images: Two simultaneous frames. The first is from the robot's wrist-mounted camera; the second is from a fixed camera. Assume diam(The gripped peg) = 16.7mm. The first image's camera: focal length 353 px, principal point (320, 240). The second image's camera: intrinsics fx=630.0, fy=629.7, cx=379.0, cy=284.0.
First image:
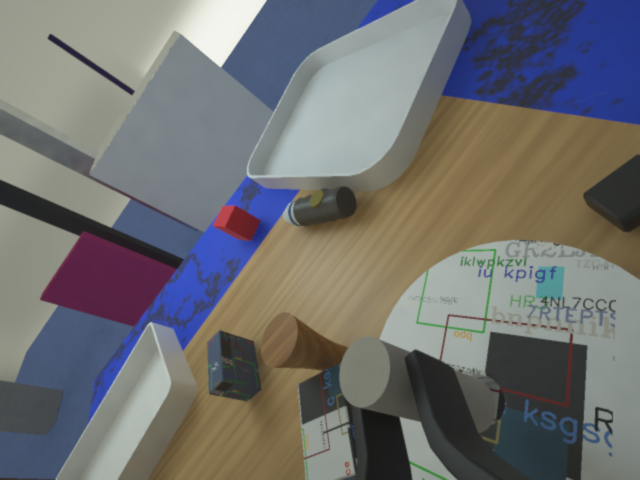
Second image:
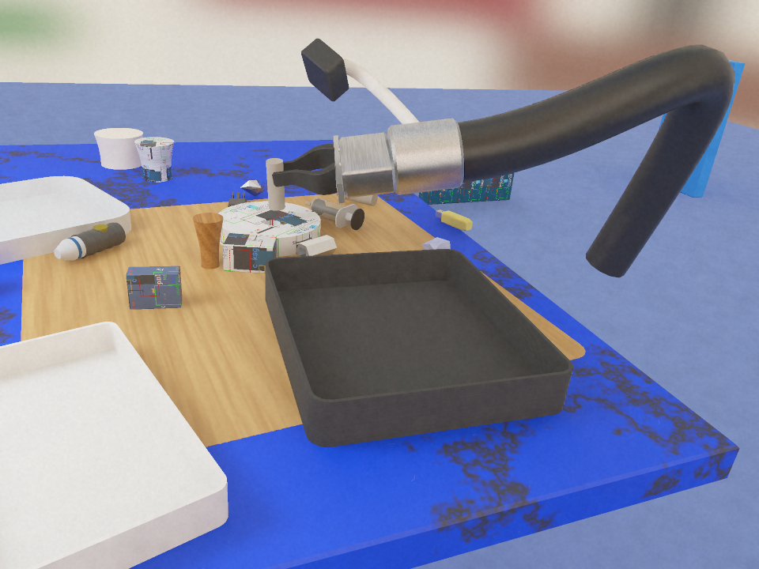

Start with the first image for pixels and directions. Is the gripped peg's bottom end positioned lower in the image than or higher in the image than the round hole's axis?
lower
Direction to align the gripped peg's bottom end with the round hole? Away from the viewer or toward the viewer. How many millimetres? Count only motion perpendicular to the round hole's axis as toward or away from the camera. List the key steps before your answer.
The first image: tip at (469, 404), round hole at (478, 398)
The second image: tip at (277, 207), round hole at (272, 221)
Let g be the gap along the axis, d the offset away from the first image's camera, and s the offset downward in the first image
s ≈ 2.6 mm
In the first image it looks 2.0 mm out along the axis: 0.39 g + 0.92 d - 0.02 s = 2.0
In the second image it looks 14.7 mm out along the axis: 0.93 g - 0.25 d - 0.25 s = 14.7
Solving: g = 15.4 mm, d = -4.3 mm
=> 4.3 mm away
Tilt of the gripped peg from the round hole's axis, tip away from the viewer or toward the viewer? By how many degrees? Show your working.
Tip at (469, 404)
30 mm back along its center line: (411, 385)
If it were straight, that would be at (420, 387)
The difference has a component of 9.6 px away from the viewer
At about 3.38 px/mm, that's 9.6 / 3.38 = 2.8 mm
Its back end leans asin(2.8 / 30) = 5° that way, so its tip points toward the viewer
=> 5 deg toward
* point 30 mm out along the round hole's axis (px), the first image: (436, 382)
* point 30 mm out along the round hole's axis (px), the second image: (272, 193)
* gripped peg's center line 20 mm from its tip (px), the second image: (276, 189)
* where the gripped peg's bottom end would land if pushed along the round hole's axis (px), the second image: (276, 221)
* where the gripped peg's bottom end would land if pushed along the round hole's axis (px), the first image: (488, 411)
